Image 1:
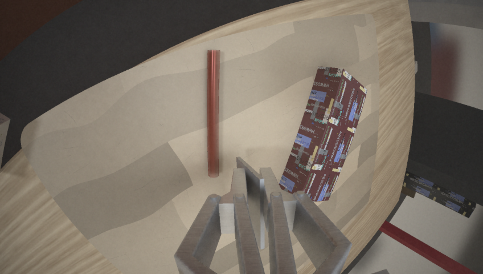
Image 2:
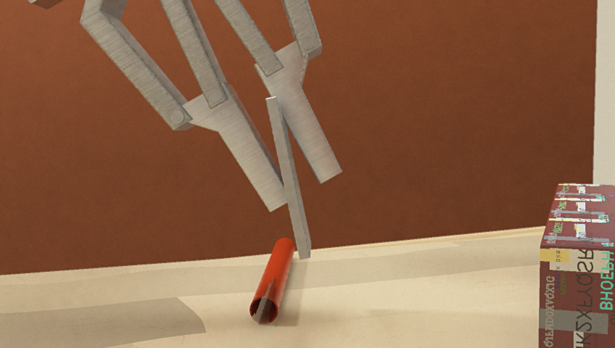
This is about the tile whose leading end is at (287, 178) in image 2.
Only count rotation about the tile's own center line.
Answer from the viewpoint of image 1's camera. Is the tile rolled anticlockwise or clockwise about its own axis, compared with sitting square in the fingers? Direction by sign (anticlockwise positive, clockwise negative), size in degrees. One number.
17
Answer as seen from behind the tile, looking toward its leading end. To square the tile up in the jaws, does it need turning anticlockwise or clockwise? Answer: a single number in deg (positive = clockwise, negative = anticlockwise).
17
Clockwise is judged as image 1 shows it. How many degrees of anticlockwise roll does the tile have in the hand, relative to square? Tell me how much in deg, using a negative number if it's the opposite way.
17
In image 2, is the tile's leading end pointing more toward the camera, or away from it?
toward
